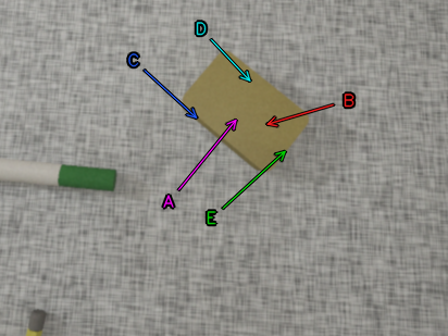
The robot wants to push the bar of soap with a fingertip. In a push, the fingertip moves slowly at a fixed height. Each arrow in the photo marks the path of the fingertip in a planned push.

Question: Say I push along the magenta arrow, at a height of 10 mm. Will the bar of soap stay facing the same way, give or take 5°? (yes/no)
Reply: yes
